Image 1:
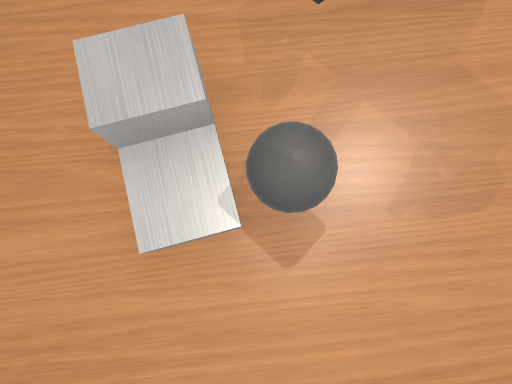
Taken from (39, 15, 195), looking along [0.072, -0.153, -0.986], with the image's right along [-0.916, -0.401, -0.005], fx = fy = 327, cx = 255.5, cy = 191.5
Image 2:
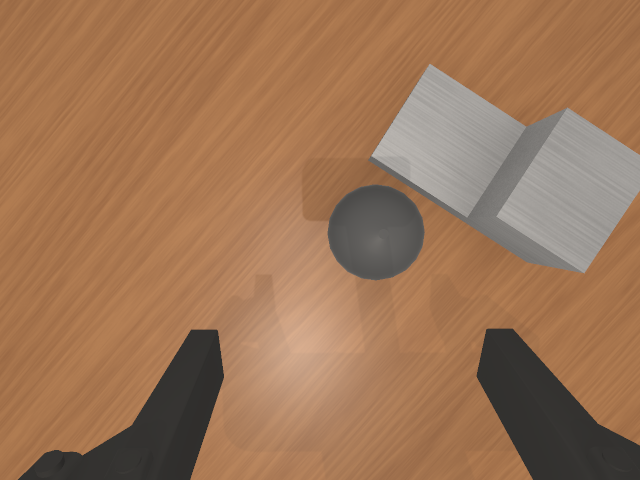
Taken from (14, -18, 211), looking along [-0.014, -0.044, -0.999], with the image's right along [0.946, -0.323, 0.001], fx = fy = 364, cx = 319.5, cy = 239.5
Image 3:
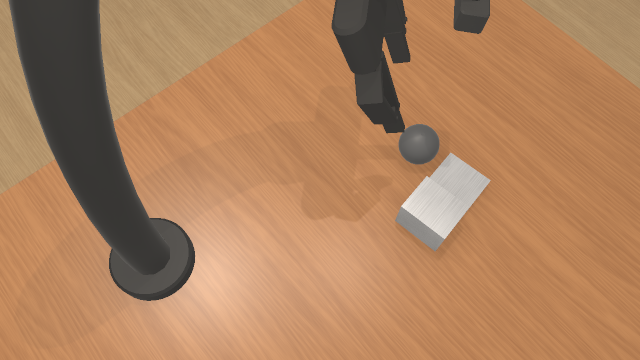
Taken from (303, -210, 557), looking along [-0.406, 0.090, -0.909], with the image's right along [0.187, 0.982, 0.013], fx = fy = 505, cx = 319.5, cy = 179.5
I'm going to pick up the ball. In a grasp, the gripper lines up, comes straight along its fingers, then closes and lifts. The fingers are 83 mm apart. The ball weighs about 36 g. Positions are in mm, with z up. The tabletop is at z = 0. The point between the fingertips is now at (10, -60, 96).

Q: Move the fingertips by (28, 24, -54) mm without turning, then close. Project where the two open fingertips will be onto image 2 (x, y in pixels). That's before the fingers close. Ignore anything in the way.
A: (292, 244) and (471, 244)

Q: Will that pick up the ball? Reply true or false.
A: false
